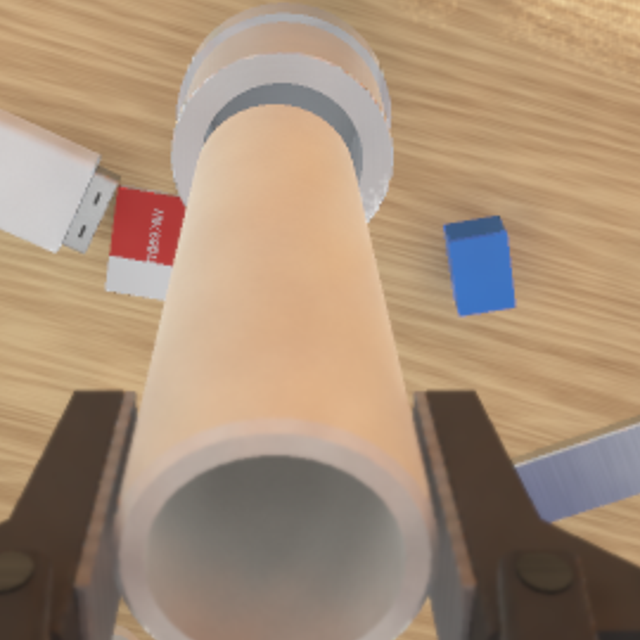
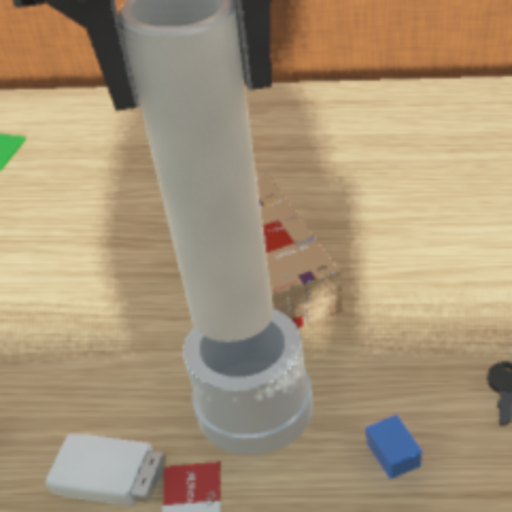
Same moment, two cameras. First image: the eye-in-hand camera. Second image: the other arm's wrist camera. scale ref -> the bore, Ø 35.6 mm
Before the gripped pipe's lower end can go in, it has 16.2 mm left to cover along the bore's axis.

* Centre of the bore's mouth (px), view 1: (281, 161)
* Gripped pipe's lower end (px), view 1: (274, 181)
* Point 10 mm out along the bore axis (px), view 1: (281, 178)
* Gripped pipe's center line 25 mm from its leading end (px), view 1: (274, 229)
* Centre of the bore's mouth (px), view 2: (242, 345)
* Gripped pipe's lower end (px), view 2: (232, 313)
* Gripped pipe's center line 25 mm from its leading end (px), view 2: (222, 260)
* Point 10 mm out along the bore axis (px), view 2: (238, 327)
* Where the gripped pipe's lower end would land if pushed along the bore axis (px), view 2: (238, 342)
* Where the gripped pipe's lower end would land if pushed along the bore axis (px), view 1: (276, 154)
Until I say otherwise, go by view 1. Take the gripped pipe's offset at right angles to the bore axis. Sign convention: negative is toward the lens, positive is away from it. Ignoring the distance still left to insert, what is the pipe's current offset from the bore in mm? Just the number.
-1.6
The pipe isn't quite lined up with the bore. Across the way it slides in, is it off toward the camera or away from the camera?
toward
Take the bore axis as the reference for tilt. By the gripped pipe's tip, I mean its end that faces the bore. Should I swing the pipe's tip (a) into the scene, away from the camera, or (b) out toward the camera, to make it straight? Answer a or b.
b
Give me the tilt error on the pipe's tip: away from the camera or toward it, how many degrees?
Away from the camera, 2°
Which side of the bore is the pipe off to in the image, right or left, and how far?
Left, 1.2 mm
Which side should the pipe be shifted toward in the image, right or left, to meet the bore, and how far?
Right, 1.2 mm
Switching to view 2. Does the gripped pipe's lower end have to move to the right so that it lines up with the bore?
Yes
